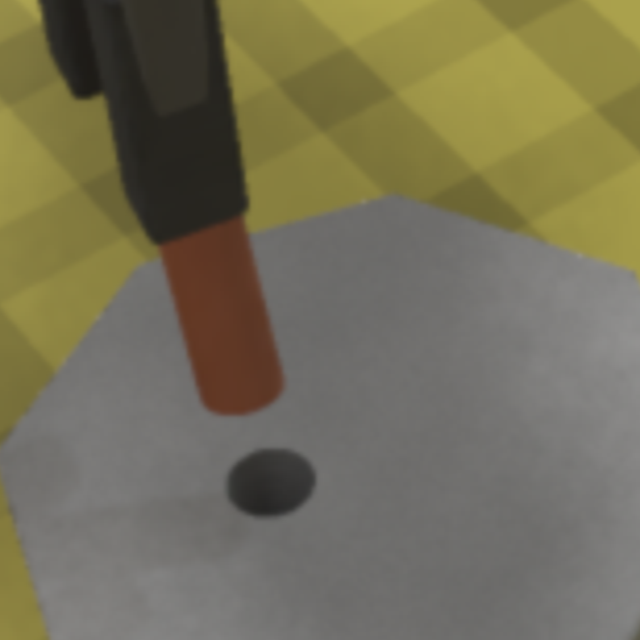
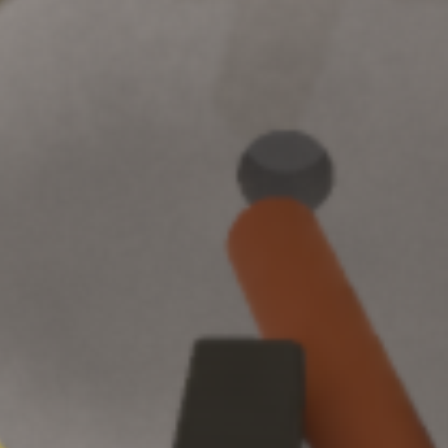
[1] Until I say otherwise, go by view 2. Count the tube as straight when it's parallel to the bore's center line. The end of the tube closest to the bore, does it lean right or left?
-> It leans left.
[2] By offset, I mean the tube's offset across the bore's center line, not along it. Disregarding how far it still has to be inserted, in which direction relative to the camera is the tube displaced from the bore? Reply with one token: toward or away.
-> toward
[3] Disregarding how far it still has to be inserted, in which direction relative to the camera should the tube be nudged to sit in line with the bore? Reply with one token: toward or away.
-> away
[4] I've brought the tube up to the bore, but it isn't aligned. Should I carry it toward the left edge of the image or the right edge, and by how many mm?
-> The right edge, 1 mm
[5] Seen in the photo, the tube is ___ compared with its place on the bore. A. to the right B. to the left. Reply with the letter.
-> B
